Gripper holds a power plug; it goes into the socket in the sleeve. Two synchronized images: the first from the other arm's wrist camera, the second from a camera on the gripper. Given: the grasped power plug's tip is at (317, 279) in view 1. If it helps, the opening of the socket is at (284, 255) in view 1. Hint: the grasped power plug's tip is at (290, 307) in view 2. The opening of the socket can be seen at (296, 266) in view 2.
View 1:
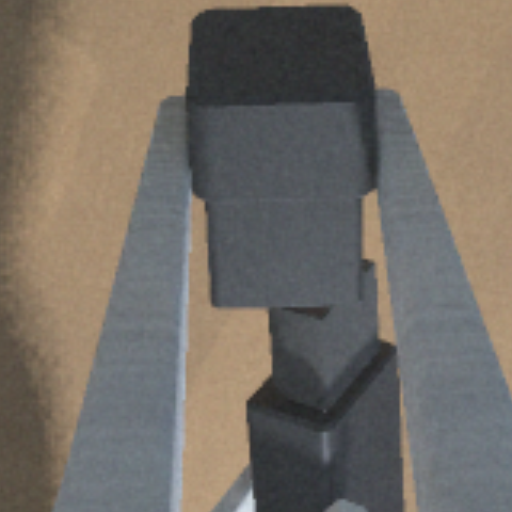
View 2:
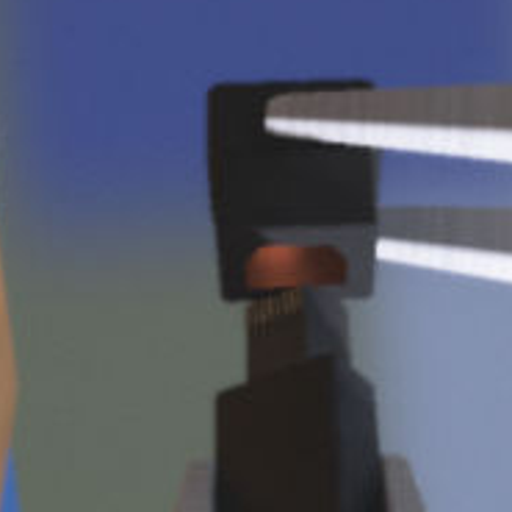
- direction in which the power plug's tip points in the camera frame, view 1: [-0.07, -0.93, -0.37]
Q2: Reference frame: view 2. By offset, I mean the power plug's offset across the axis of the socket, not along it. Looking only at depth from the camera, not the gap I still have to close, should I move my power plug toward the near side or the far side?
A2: Toward the near side.
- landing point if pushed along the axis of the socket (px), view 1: (317, 249)
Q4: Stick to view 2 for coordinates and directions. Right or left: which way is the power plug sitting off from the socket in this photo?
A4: left
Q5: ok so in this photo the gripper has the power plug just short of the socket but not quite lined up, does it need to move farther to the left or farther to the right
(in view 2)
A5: farther to the right
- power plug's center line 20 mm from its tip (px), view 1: (325, 413)
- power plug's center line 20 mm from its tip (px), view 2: (295, 429)
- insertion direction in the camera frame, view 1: [-0.04, -0.92, -0.38]
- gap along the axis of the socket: 4.4 mm
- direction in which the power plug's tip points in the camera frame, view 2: [-0.02, -0.86, 0.52]
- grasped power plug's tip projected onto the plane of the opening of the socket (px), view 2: (289, 283)
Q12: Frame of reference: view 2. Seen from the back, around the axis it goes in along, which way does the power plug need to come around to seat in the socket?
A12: Clockwise
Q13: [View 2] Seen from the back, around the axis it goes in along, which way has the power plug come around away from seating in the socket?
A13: Counterclockwise
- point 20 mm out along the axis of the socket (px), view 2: (300, 384)
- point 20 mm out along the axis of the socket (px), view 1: (288, 390)
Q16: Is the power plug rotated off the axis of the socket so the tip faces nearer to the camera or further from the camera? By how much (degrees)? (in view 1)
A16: further, 1°
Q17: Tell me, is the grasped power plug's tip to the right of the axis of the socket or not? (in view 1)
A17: yes
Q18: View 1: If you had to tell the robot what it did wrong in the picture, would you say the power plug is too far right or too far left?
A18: I'd say it's too far right.
